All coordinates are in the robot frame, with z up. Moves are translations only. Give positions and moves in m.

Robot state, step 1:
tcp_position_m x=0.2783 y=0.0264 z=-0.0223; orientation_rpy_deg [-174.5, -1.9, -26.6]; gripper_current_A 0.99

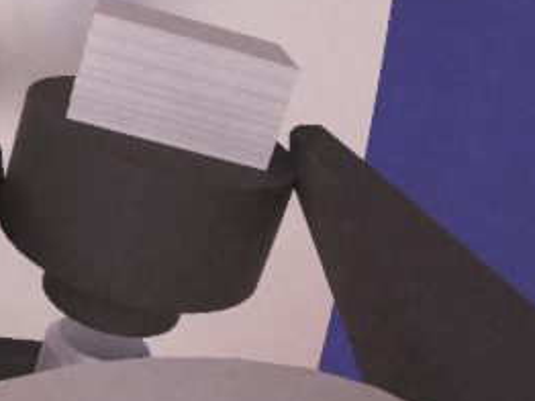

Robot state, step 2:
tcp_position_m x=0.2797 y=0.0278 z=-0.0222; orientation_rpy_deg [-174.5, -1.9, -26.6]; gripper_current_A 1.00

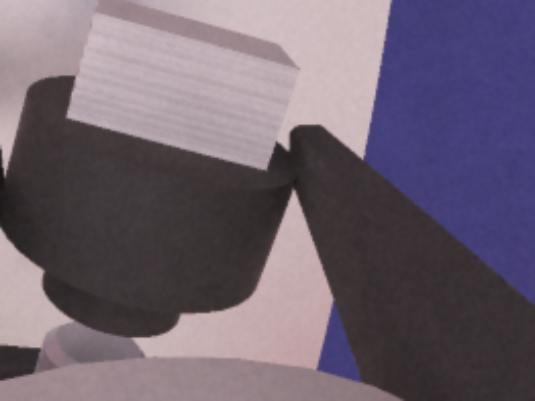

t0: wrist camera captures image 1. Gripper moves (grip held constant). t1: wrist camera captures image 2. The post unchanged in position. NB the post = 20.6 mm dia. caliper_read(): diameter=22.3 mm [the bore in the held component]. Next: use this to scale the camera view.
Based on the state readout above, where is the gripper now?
x=0.2797 y=0.0278 z=-0.0222
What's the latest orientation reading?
[-174.5, -1.9, -26.6]
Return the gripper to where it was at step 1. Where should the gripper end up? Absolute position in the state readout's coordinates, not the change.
x=0.2783 y=0.0264 z=-0.0223
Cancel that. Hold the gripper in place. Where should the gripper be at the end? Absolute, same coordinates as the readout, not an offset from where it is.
x=0.2797 y=0.0278 z=-0.0222
